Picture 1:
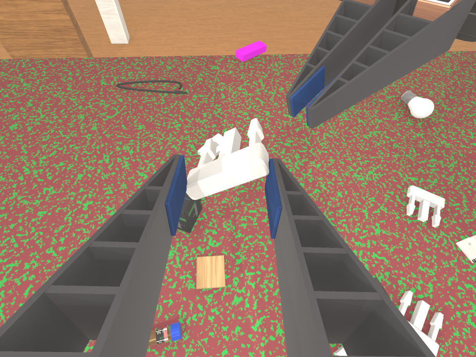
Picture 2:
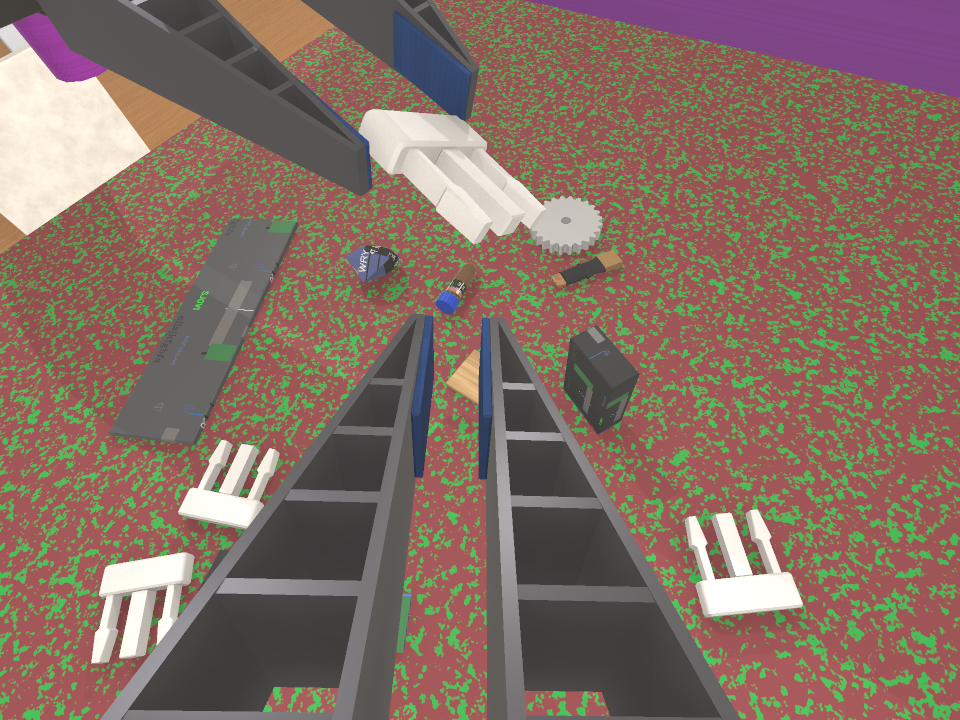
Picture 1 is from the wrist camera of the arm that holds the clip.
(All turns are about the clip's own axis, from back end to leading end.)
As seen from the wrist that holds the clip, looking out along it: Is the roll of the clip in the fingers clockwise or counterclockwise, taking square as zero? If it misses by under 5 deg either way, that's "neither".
counterclockwise
